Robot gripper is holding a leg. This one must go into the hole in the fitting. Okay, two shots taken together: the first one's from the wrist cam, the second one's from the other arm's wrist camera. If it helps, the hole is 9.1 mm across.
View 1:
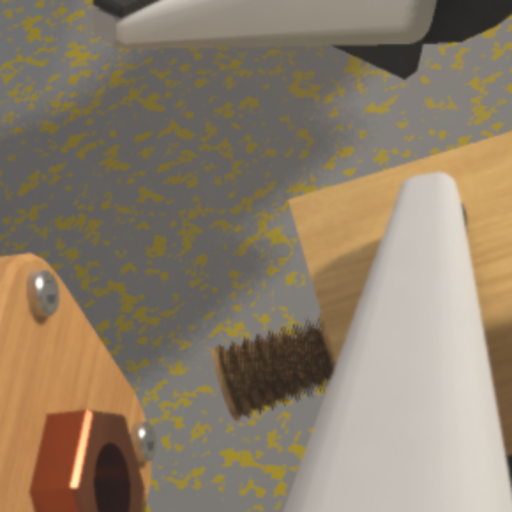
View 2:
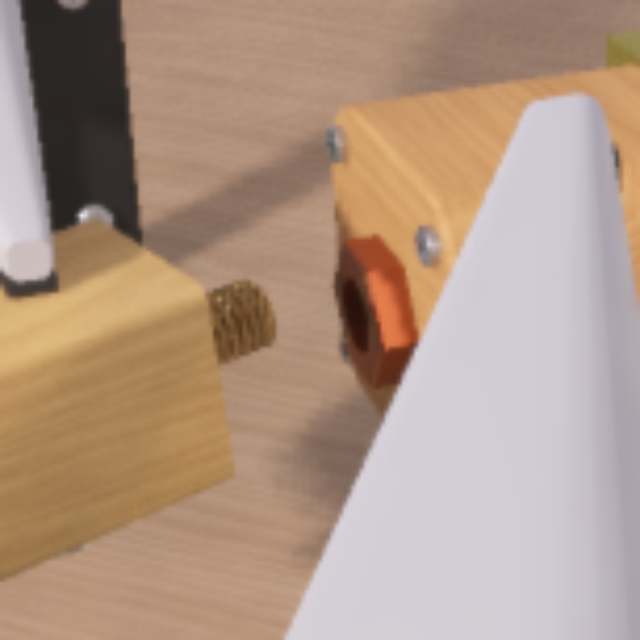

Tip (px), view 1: (223, 384)
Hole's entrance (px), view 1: (112, 487)
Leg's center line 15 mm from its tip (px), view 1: (369, 338)
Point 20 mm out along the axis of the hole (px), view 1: (305, 468)
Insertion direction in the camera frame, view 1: [-0.98, 0.11, 0.14]
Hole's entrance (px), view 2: (355, 315)
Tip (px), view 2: (258, 311)
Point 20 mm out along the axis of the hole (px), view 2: (184, 348)
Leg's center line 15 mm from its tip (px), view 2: (133, 359)
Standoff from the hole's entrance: 13.0 mm
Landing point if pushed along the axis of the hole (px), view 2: (372, 290)
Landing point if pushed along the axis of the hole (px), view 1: (99, 398)
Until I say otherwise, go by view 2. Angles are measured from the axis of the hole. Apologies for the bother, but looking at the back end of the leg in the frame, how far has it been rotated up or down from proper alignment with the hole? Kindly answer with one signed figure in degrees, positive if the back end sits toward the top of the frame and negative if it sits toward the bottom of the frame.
-10°
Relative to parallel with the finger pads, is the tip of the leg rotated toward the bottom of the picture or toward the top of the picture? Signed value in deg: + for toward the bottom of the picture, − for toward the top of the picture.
-4
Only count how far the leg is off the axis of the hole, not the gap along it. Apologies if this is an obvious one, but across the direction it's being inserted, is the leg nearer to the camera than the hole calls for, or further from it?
nearer
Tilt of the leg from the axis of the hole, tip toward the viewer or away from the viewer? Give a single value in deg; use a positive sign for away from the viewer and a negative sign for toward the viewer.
+13
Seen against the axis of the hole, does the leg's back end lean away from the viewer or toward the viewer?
Toward
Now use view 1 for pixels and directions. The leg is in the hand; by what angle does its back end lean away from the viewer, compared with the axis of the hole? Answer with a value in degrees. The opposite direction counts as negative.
+11
